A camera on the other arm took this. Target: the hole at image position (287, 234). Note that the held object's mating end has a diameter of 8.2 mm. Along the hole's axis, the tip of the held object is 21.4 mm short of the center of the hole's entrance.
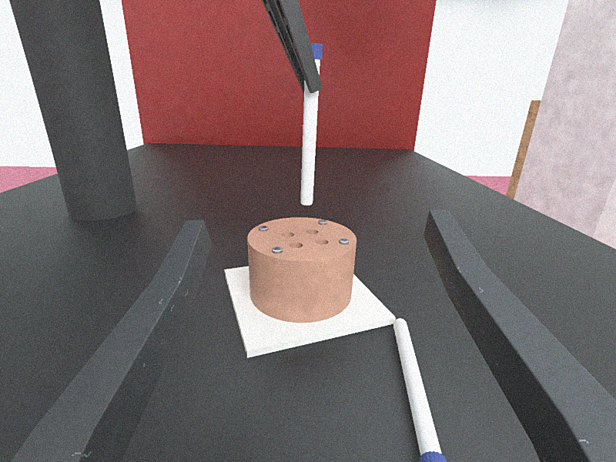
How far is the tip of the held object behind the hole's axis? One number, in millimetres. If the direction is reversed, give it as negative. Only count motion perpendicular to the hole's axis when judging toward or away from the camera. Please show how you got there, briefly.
Tip at (306, 203), hole at (287, 234)
Gap along the axis ≈ 21.4 mm
Pushed straight in, it lands at (305, 232)
Its miss has a component of 2.0 px away from the viewer
Scale that way ≈ 0.57 px/mm
Offset = 2.0 / 0.57 = 3.5 mm
Answer: 3.5
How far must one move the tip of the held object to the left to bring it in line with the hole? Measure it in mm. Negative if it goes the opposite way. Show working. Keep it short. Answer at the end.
Tip at (306, 203), hole at (287, 234)
Gap along the axis ≈ 21.4 mm
Pushed straight in, it lands at (305, 232)
Its miss has a component of 17.8 px to the right
Scale that way ≈ 1.46 px/mm
Offset = 17.8 / 1.46 = 12.2 mm
Answer: 12.2
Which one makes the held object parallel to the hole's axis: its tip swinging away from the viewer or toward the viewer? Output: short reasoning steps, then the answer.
If it were straight, the held object would be seen about 72° from end-on
It's seen about 69° from end-on
Its top leans 72 - 69 = 3° toward the viewer, so its tip points away from the viewer
Answer: Toward
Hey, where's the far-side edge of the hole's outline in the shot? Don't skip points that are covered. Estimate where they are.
(288, 232)
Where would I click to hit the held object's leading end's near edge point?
(306, 205)
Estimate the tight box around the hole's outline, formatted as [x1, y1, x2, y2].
[281, 232, 294, 237]
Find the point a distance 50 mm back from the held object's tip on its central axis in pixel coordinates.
(309, 125)
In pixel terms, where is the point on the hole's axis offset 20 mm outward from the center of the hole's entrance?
(288, 206)
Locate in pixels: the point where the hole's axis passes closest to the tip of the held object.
(288, 204)
